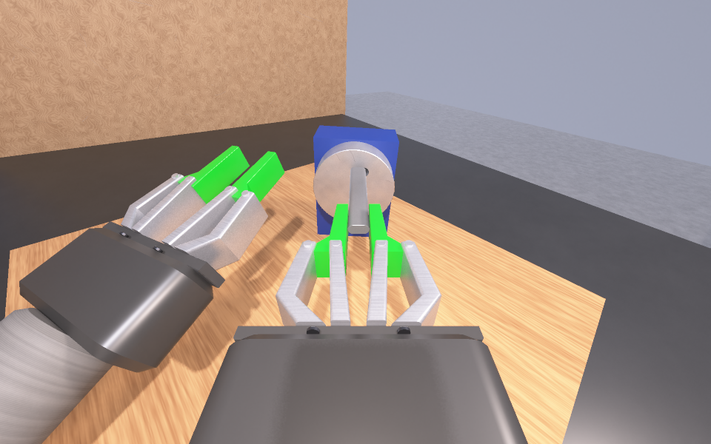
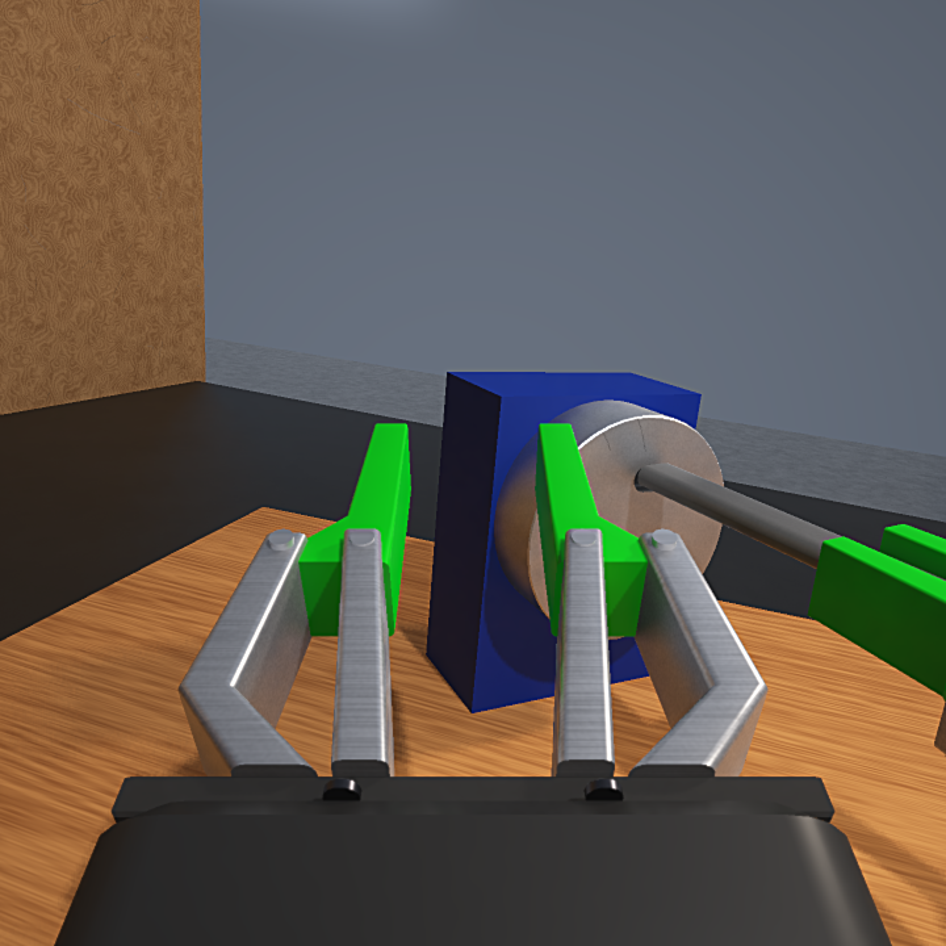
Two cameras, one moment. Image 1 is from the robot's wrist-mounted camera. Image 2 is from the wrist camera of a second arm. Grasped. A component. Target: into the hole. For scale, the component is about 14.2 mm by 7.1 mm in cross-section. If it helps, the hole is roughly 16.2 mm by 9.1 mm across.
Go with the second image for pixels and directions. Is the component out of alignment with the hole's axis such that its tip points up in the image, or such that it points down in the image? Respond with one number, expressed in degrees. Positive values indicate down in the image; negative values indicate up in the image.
0.6
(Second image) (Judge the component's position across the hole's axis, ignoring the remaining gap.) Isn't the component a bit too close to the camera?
Yes
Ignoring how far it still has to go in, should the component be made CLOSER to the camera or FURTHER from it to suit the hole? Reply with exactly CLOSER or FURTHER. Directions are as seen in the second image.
FURTHER
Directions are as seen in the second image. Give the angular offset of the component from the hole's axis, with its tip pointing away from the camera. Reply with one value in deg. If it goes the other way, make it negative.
-1.4
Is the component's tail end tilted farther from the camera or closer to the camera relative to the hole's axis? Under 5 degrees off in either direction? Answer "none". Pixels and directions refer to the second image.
none
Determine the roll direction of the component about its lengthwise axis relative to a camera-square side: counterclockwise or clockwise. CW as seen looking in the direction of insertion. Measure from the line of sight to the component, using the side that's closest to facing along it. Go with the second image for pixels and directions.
Counterclockwise
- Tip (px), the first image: (357, 170)
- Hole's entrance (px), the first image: (360, 172)
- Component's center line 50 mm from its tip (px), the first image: (358, 196)
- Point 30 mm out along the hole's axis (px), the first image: (359, 186)
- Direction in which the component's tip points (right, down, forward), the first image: [-0.01, -0.56, 0.83]
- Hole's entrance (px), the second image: (654, 478)
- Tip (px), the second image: (654, 474)
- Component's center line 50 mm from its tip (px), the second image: (774, 528)
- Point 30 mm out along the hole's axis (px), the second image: (717, 508)
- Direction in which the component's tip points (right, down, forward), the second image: [-0.46, -0.29, 0.84]
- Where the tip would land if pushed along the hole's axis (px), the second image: (649, 472)
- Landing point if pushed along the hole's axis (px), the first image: (358, 169)
